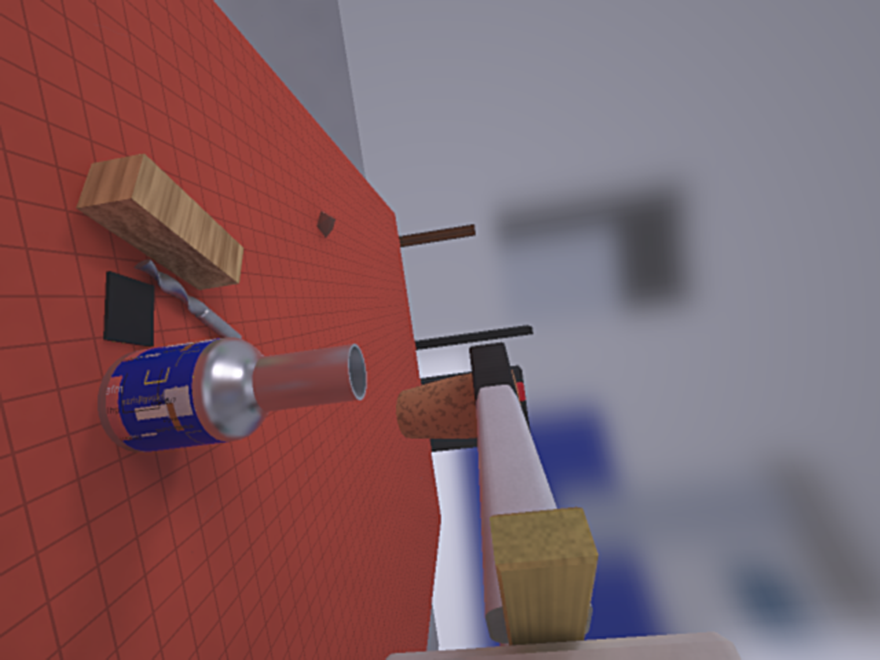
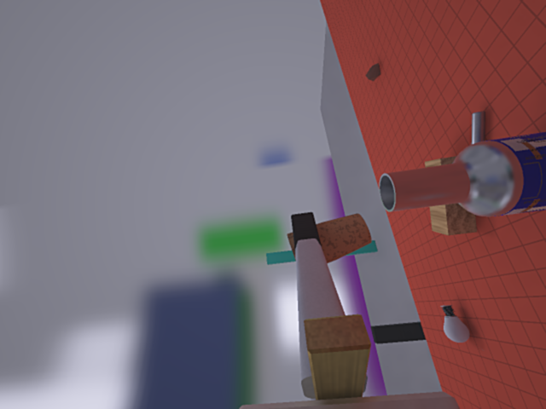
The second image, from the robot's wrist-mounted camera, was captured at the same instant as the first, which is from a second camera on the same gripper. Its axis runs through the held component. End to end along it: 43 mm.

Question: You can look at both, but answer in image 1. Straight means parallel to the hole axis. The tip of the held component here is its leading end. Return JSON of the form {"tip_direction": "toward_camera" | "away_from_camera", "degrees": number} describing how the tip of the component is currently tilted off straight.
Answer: {"tip_direction": "away_from_camera", "degrees": 13}
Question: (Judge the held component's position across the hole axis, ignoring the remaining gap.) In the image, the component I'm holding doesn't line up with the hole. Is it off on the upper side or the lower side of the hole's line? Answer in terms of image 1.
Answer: lower
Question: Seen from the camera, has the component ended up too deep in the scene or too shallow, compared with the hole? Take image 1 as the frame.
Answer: Too shallow
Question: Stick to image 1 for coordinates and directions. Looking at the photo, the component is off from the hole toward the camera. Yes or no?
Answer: Yes
